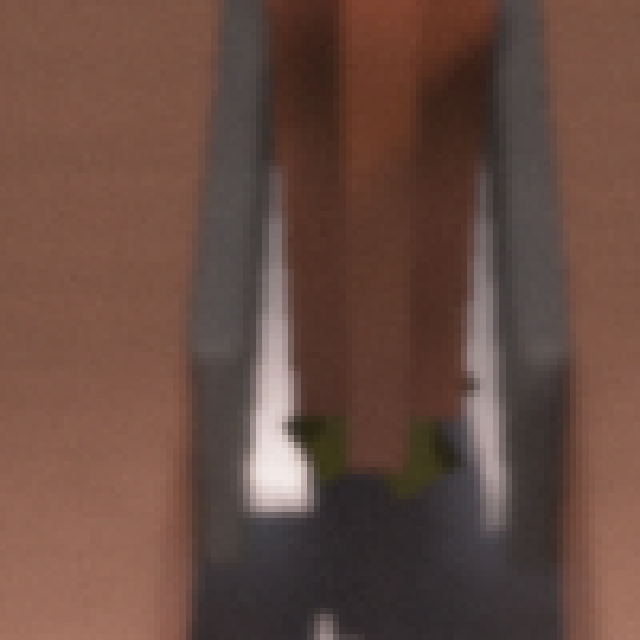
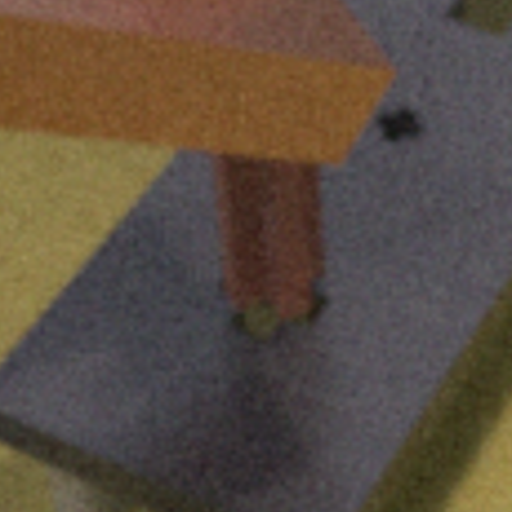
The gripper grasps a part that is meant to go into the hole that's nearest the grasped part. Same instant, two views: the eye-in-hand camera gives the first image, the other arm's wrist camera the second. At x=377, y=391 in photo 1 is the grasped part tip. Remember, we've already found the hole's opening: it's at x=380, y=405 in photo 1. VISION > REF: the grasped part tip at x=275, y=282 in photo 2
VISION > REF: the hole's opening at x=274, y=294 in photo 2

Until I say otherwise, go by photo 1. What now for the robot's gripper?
Twist the part 33.6° anticlockwise, as seen from its back end. Then push it straight in.
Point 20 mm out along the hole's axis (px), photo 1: x=381, y=251
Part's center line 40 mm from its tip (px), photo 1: x=380, y=32
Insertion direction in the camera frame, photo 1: [0.07, 0.45, 0.89]
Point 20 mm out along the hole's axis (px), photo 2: x=262, y=146
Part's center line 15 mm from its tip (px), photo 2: x=266, y=172
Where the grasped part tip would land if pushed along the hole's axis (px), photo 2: x=276, y=292
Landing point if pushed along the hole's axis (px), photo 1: x=377, y=401
